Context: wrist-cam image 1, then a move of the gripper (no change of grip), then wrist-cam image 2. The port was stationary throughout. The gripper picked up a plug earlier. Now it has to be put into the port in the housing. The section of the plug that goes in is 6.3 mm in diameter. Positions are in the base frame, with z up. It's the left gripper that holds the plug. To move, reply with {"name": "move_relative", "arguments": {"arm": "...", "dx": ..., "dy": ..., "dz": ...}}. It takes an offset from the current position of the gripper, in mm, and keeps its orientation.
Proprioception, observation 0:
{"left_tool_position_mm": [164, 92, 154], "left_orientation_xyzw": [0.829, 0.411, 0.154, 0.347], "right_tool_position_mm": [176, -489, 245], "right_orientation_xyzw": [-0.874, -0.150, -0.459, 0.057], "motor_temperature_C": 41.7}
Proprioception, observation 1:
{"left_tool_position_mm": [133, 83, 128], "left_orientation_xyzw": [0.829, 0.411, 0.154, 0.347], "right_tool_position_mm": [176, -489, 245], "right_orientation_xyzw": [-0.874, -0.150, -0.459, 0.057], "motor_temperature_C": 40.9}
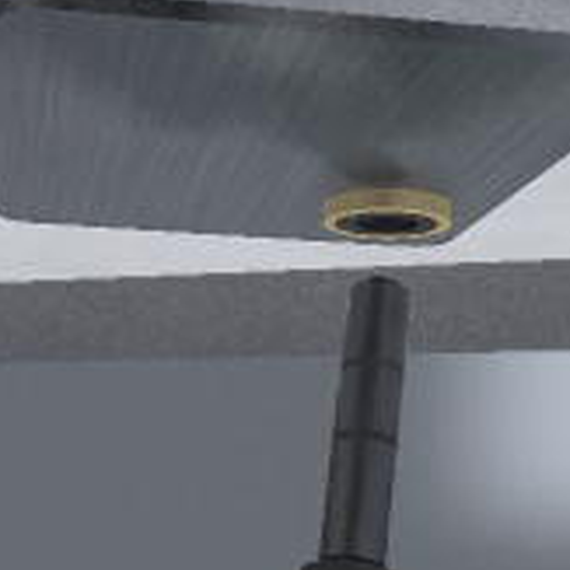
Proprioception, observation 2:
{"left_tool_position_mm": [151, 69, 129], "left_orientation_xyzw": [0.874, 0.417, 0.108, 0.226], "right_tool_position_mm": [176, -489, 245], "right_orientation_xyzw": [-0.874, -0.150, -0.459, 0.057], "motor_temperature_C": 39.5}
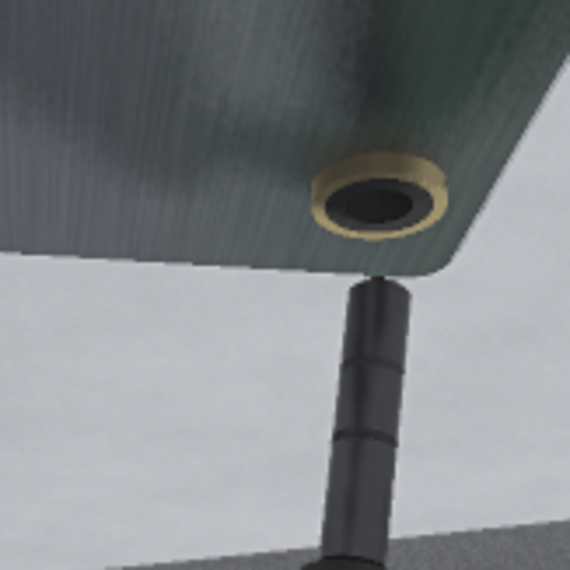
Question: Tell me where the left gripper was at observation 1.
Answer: [133, 83, 128]

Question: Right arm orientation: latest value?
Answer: [-0.874, -0.150, -0.459, 0.057]

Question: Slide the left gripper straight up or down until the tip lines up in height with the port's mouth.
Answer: {"name": "move_relative", "arguments": {"arm": "left", "dx": 0, "dy": 0, "dz": -8}}
